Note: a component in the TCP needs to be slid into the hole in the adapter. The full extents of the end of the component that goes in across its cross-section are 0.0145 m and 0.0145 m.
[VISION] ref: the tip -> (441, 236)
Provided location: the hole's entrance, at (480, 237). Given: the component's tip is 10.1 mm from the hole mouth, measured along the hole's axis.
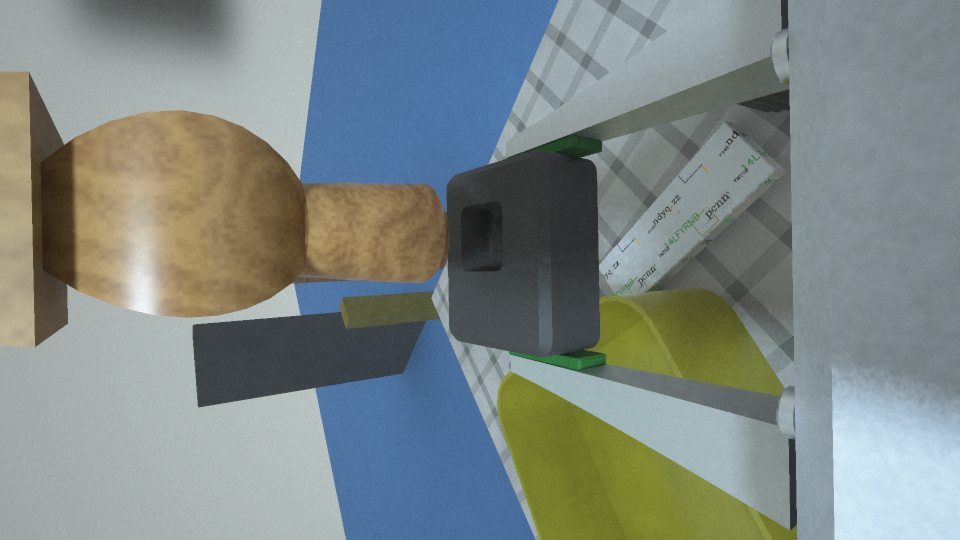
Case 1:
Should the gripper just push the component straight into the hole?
Yes. It's lined up and straight, so guide it straight in.
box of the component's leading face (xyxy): [432, 219, 450, 252]
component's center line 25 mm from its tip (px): (318, 232)
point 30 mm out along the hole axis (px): (348, 233)
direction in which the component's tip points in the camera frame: [0.79, -0.02, 0.61]
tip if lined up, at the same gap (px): (441, 236)
